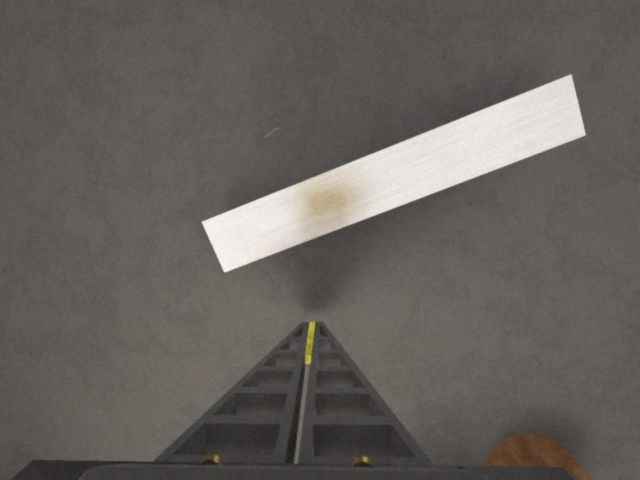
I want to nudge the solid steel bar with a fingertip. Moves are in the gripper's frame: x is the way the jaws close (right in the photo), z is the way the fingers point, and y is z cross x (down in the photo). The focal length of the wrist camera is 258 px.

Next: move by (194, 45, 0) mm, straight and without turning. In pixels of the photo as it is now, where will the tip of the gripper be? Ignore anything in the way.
(632, 393)

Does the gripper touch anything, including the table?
No
